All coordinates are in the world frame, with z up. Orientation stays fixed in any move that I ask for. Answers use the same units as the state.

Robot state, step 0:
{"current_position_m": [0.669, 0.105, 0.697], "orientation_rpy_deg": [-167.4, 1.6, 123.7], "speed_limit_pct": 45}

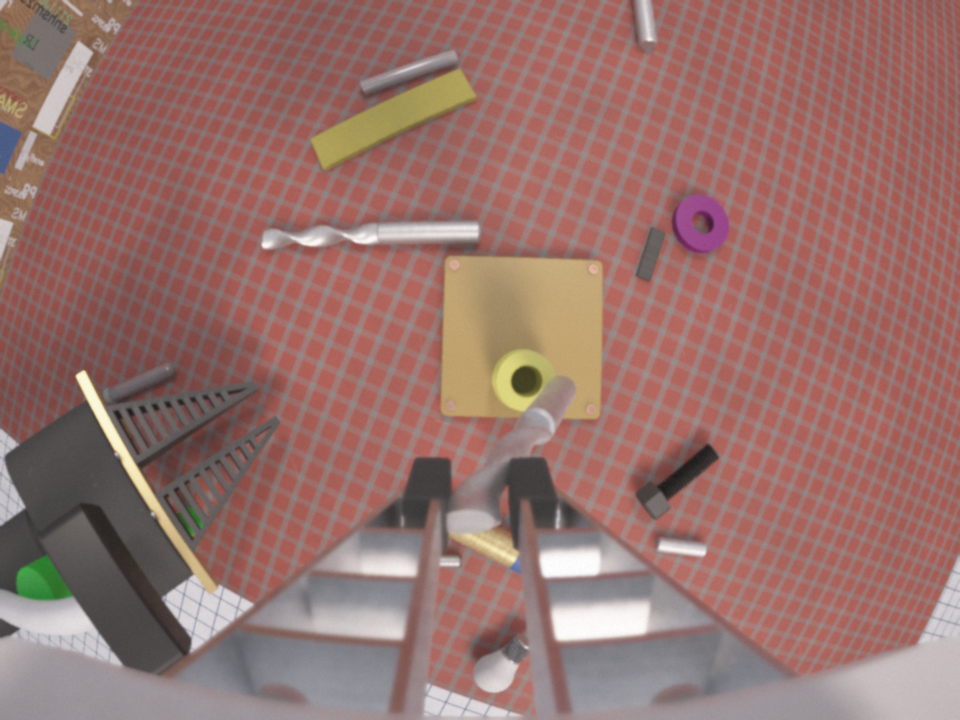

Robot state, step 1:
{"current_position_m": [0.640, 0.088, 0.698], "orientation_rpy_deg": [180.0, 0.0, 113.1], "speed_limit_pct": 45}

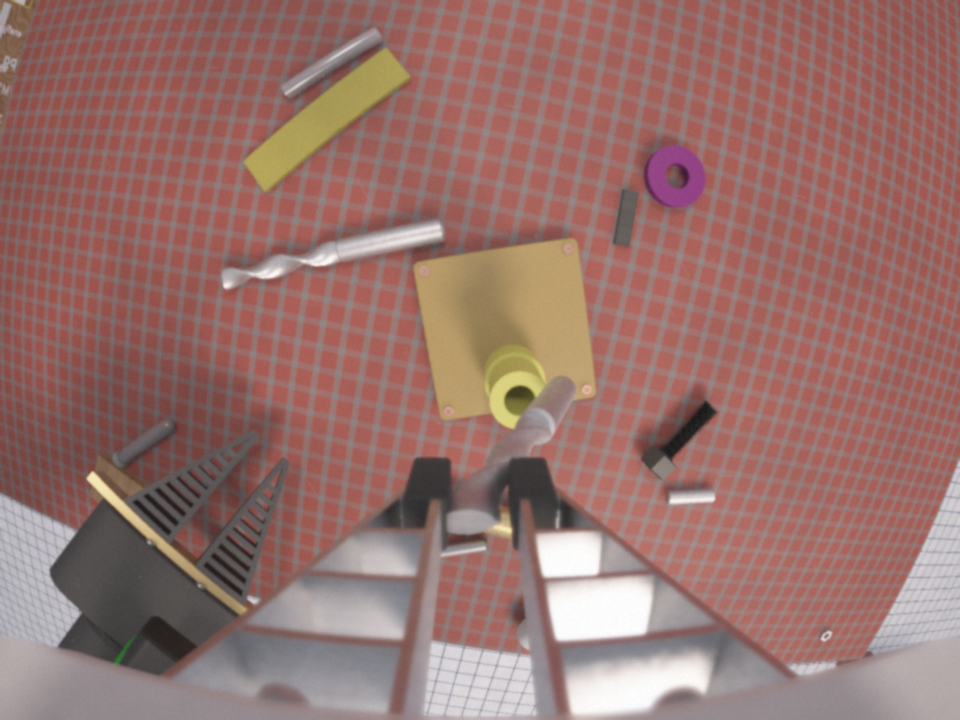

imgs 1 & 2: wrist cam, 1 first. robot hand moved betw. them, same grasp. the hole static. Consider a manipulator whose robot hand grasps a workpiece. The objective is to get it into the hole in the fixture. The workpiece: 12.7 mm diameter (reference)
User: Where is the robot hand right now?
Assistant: [0.640, 0.088, 0.698]
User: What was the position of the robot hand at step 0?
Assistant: [0.669, 0.105, 0.697]
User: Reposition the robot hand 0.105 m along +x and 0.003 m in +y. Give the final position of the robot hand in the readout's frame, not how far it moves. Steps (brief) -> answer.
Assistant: Now at [0.640, 0.088, 0.698]
Move by [0.105, 0.003, 0.000]
x: 0.640 + 0.105 = 0.745
y: 0.088 + 0.003 = 0.091
z: 0.698 + 0.000 = 0.698
Answer: [0.745, 0.091, 0.698]
